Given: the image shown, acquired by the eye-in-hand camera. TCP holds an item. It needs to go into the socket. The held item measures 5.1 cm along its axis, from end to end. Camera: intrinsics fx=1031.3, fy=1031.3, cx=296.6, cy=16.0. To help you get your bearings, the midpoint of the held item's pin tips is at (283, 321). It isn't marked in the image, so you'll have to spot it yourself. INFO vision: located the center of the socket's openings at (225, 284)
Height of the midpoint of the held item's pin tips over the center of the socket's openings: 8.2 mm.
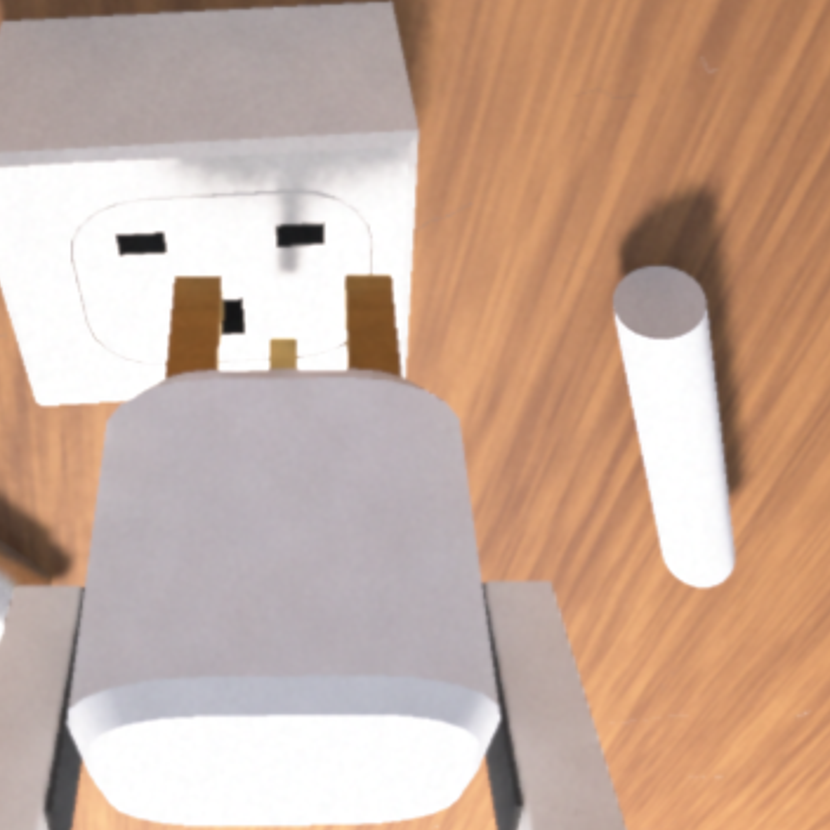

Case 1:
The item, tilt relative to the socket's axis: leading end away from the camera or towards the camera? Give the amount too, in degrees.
Towards, 5 degrees
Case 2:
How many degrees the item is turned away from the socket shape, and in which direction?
2° clockwise
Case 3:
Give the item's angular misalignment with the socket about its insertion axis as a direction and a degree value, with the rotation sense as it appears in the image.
clockwise 2 deg
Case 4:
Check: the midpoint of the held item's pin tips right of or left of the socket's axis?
Right
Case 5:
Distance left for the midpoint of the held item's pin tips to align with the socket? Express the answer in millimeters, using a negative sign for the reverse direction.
7.9
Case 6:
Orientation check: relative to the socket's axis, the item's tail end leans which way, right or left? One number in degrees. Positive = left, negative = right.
2
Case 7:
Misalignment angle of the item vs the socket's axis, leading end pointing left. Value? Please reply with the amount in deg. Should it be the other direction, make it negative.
-2
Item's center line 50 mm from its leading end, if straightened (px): (301, 745)
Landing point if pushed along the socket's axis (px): (281, 273)
